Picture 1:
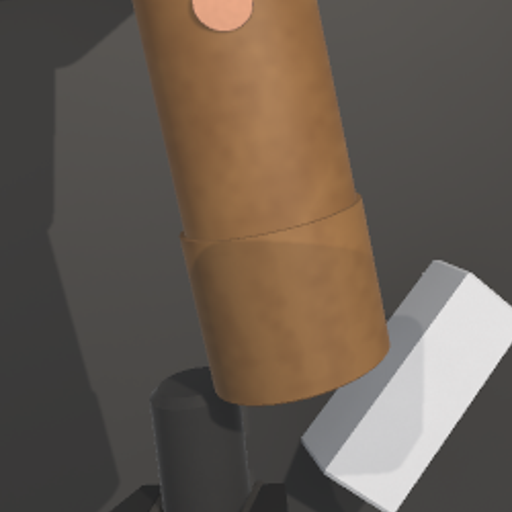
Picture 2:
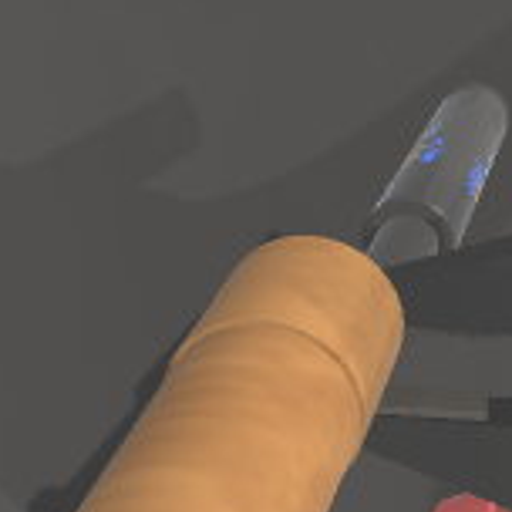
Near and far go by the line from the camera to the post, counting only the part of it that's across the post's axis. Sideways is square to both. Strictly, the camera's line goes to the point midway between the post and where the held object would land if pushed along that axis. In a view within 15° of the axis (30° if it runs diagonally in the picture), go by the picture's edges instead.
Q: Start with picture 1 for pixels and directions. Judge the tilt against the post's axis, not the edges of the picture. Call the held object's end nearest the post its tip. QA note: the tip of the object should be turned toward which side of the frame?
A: Left
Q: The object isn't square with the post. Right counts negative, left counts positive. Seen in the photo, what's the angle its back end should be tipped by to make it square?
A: -6.1°
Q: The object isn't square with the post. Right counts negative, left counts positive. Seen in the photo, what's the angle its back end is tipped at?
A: 6.1°
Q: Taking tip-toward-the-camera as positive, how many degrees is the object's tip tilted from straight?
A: 3.4 degrees
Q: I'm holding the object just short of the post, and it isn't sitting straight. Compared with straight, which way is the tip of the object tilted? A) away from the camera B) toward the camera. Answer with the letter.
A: B
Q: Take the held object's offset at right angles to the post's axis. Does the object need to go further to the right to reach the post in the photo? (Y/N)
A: N
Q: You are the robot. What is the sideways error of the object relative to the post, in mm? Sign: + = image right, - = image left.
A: +13 mm
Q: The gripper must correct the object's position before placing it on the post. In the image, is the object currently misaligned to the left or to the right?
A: To the right
